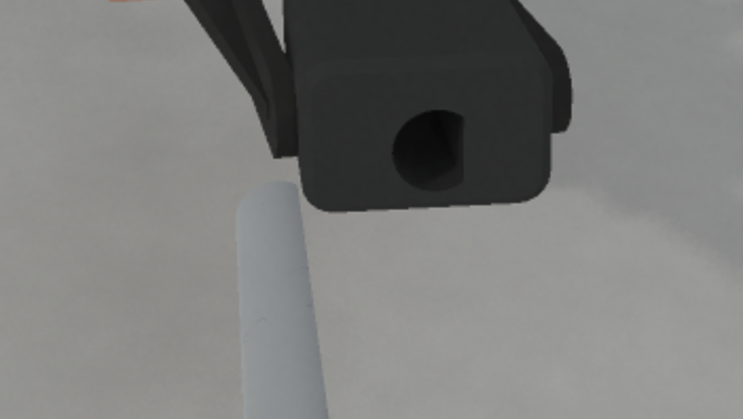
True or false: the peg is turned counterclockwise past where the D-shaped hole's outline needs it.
True
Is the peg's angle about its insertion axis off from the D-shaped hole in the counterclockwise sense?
Yes.
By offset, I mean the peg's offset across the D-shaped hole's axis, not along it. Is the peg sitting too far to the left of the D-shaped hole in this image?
Yes
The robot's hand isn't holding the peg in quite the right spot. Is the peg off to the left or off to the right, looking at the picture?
It's off to the left.
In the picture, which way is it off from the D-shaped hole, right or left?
left
